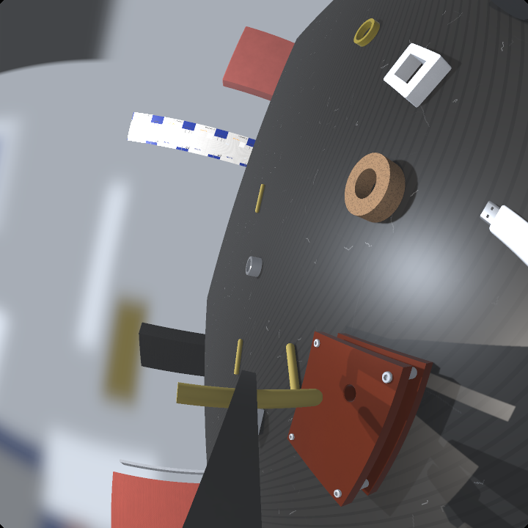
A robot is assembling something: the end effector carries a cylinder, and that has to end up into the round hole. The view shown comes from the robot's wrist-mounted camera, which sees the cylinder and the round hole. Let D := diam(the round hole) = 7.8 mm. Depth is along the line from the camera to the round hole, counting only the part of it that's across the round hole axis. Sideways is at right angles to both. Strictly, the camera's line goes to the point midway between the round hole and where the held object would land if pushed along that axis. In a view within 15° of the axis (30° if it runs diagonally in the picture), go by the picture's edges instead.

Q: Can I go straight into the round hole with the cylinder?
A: Yes. It's lined up and straight, so push it straight in.
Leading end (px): (321, 396)
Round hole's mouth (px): (349, 393)
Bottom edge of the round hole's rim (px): (349, 402)
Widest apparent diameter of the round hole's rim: 17 px
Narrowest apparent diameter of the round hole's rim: 12 px
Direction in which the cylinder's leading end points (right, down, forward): [0.93, 0.21, 0.30]
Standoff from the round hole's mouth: 15.2 mm
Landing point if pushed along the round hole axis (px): (349, 393)
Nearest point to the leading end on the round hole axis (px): (320, 396)
